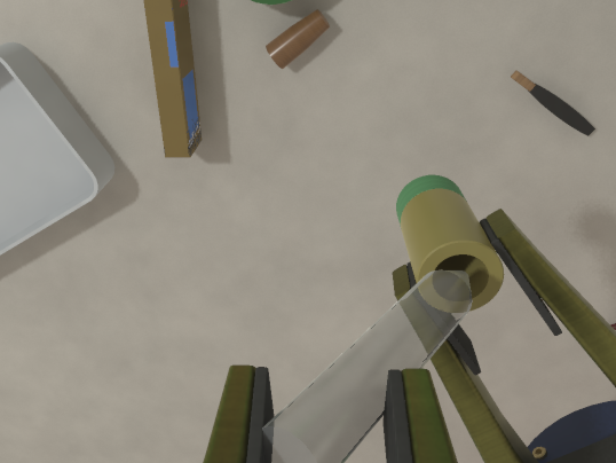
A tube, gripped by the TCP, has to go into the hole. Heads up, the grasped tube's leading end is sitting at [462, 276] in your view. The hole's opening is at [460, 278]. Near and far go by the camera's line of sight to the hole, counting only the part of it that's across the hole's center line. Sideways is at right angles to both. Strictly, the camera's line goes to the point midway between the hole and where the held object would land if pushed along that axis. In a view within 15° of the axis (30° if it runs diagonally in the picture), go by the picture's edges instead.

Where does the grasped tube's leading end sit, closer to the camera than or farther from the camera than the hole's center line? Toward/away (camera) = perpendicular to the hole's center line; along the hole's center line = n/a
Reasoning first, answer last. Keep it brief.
Tip at [462, 276], hole at [460, 278]
Gap along the axis ≈ 2.3 mm
Pushed straight in, it lands at [460, 272]
Its miss has a component of 5.9 px closer to the camera
Scale that way ≈ 3.34 px/mm
Offset = 5.9 / 3.34 = 1.8 mm
Answer: closer
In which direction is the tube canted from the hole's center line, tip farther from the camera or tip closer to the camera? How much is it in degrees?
17 degrees farther
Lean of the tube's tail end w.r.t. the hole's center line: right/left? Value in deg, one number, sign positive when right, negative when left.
-28
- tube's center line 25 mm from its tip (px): [421, 319]
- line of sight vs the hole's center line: 33 degrees
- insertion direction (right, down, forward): [0.10, -0.42, 0.90]
